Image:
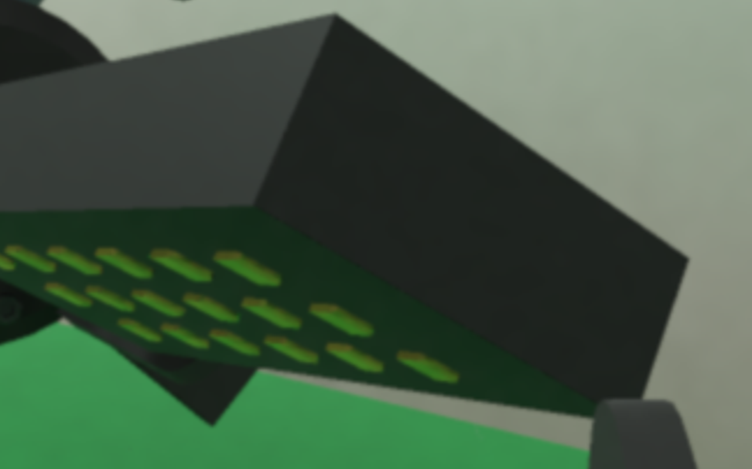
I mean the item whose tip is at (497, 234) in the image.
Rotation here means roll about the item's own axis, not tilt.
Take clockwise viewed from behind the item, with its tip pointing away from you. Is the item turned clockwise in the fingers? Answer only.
Yes
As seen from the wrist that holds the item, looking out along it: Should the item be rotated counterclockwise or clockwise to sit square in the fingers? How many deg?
Counterclockwise, 12 degrees
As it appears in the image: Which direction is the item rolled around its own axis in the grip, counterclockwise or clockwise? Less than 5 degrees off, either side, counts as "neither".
Counterclockwise
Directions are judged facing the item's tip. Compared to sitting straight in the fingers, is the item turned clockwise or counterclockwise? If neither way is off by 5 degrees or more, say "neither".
Counterclockwise
